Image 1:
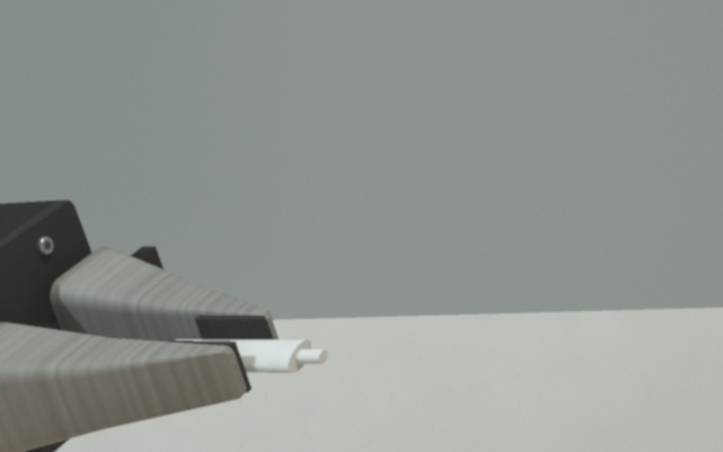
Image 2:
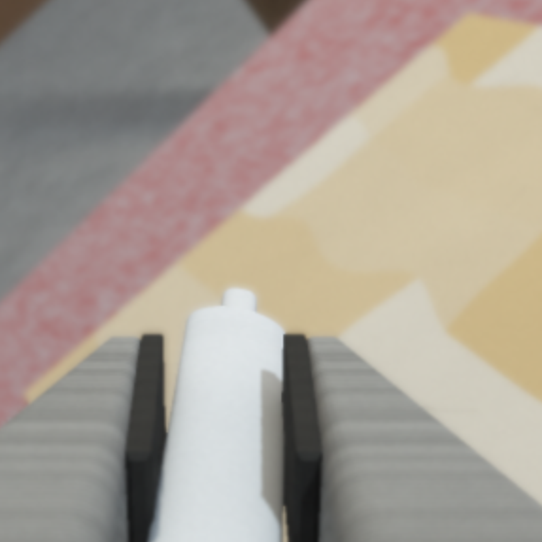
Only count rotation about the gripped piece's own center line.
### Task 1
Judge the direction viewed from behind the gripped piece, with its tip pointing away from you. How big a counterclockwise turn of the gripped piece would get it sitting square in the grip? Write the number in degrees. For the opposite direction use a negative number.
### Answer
11
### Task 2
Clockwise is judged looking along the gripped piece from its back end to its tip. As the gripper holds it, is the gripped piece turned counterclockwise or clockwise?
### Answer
clockwise
